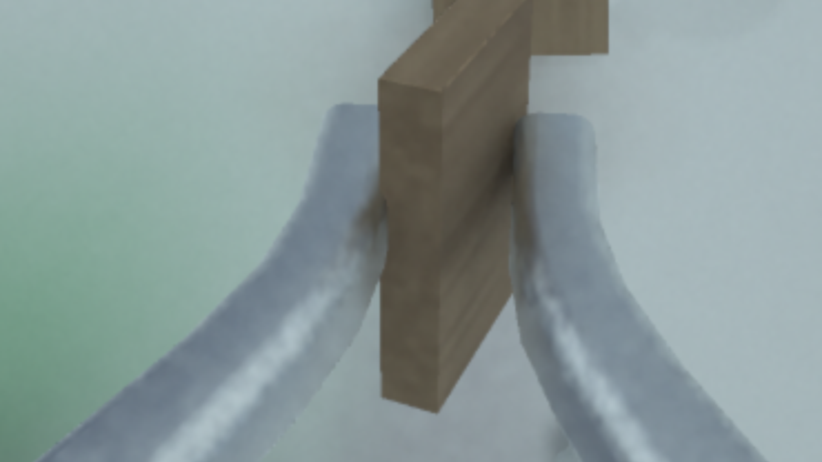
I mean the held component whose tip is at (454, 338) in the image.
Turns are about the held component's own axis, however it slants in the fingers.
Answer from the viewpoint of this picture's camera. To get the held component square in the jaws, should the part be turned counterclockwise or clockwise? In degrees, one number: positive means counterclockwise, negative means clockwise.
18.9

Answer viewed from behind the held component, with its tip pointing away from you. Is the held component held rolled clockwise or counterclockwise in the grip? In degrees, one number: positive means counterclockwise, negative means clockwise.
-18.9
